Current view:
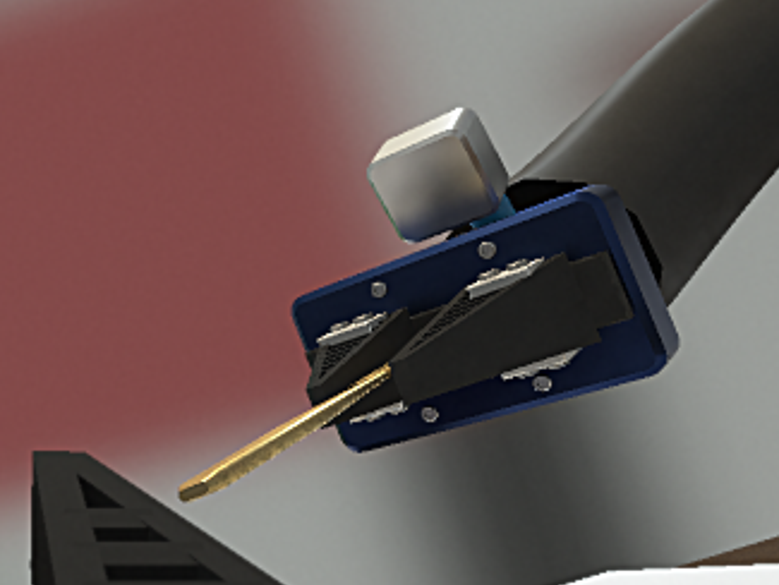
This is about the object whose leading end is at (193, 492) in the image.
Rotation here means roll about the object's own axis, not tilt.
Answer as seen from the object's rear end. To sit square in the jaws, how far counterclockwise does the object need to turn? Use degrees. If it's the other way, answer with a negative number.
6
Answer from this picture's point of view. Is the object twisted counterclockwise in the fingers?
Yes
